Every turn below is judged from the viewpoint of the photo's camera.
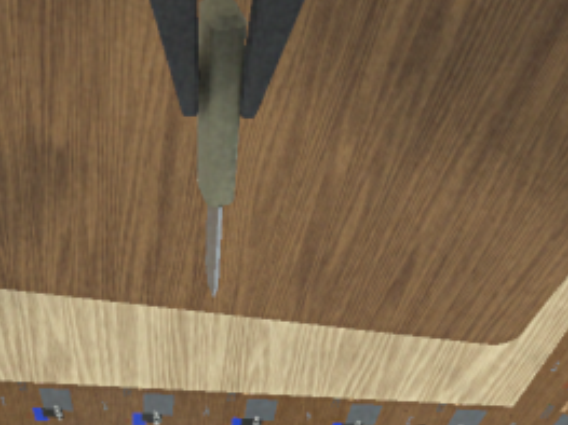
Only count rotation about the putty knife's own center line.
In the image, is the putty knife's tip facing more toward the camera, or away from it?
Away

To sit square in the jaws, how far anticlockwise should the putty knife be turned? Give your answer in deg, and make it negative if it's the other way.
-17
